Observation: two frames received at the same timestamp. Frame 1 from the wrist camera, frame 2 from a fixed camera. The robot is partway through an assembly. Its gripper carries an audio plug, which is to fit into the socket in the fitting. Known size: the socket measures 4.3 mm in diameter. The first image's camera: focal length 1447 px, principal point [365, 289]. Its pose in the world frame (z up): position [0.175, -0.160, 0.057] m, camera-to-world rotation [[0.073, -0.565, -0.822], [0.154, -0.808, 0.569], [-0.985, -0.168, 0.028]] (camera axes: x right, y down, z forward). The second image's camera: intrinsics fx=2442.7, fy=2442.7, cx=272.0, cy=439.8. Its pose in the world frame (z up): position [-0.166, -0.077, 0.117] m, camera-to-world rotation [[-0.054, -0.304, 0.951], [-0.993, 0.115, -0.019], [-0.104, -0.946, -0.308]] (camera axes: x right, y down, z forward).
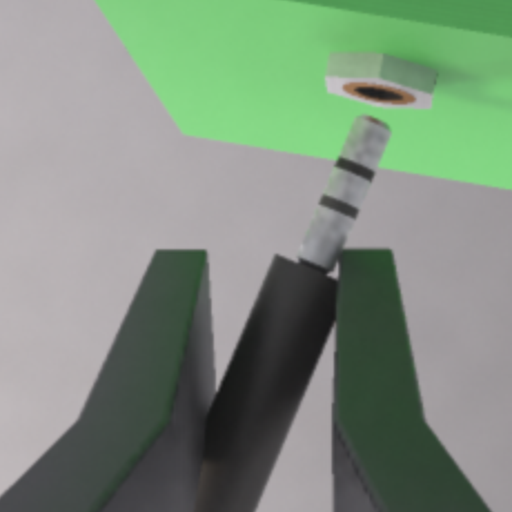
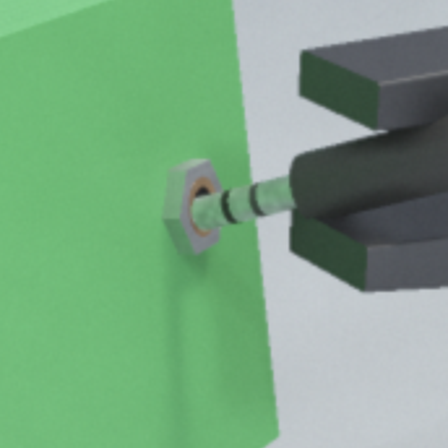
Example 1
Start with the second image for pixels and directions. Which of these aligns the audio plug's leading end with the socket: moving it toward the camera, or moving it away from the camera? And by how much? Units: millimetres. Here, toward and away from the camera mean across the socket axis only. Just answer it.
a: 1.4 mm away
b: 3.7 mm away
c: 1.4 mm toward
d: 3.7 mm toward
b
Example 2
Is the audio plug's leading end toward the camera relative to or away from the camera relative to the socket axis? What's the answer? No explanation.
Toward
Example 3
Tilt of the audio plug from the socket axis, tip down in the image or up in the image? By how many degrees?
Down, 12°
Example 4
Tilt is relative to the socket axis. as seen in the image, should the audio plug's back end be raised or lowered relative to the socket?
it should be lowered.
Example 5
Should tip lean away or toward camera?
toward
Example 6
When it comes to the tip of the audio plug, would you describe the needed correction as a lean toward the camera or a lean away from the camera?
Toward
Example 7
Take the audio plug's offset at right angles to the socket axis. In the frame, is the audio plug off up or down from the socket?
down
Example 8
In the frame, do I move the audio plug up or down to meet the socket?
up
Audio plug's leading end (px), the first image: [375, 119]
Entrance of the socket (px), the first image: [379, 93]
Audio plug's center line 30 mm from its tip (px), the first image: [240, 440]
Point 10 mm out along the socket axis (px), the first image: [358, 209]
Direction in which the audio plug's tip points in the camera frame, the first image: [0.39, -0.92, 0.01]
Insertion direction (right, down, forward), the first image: [0.17, -0.98, 0.09]
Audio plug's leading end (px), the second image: [198, 215]
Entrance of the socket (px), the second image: [202, 206]
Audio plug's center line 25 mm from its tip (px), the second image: [402, 164]
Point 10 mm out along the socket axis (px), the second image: [288, 207]
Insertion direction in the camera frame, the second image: [-0.89, -0.05, 0.45]
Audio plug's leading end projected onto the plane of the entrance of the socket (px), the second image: [185, 215]
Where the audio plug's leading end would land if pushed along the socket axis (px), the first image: [378, 103]
